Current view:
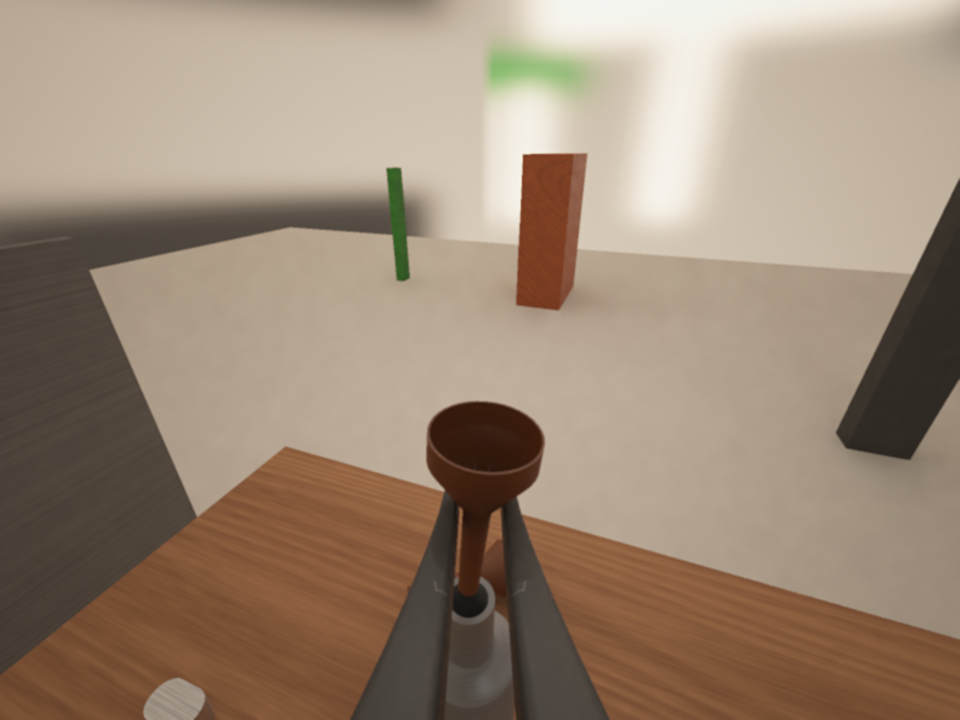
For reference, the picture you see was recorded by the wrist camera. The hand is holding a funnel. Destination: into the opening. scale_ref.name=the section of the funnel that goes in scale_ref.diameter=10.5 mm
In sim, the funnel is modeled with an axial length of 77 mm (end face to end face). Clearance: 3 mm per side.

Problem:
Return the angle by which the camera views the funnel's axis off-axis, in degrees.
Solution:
34 degrees
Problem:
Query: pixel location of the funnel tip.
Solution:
(468, 586)
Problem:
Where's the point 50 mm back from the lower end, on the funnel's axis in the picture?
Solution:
(479, 494)
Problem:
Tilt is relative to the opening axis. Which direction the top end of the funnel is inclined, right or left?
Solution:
It is inclined to the right.
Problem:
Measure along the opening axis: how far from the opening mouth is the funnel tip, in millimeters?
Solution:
11.3 mm
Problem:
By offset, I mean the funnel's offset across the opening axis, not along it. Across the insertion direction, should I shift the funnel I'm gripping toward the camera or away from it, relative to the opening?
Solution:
I should shift it away from the camera.
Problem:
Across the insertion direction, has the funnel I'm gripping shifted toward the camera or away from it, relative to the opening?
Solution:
It has shifted toward the camera.
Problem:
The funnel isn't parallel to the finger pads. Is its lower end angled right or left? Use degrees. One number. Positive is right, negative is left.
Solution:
-5
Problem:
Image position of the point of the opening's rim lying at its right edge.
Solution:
(488, 597)
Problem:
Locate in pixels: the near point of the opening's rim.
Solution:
(469, 618)
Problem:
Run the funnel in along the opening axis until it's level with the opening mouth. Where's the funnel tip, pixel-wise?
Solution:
(468, 603)
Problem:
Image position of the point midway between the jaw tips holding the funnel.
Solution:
(480, 499)
